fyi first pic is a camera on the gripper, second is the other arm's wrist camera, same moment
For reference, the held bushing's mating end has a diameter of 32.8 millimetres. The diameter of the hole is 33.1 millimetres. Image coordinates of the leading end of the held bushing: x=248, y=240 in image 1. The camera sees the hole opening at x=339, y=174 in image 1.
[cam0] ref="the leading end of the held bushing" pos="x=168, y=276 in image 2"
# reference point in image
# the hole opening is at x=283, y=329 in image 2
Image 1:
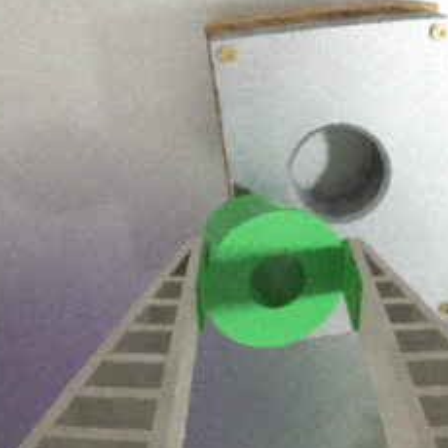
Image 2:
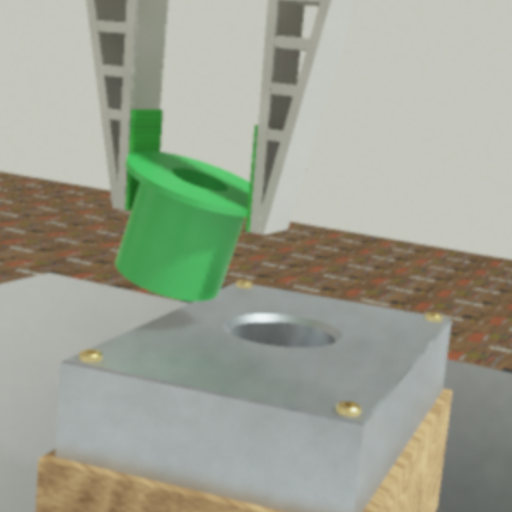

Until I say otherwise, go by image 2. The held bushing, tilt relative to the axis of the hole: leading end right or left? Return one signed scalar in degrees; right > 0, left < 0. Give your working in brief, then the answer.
Leading end at x=168, y=276
30 mm back along its center line: x=197, y=186
If it were straight, that would be at x=175, y=179
The difference has a component of 23.5 px right
At about 3.38 px/mm, that's 23.5 / 3.38 = 7.0 mm
Its rear end leans asin(7.0 / 30) = 13° that way, so its leading end points left
Final answer: -13
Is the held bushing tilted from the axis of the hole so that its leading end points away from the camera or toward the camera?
away
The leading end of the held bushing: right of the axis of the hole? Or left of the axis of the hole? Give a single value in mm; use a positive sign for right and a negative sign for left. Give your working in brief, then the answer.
Leading end at x=168, y=276, hole at x=283, y=329
Gap along the axis ≈ 14.3 mm
Pushed straight in, it lands at x=164, y=321
Its miss has a component of 119.1 px left
Scale that way ≈ 3.24 px/mm
Offset = 119.1 / 3.24 = 36.8 mm
Final answer: -36.8
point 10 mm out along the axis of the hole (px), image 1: x=343, y=183
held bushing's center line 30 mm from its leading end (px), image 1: x=275, y=278
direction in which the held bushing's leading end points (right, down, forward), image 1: [-0.27, -0.37, 0.89]
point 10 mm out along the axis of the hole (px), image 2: x=286, y=298
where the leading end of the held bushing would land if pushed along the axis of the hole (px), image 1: x=248, y=224
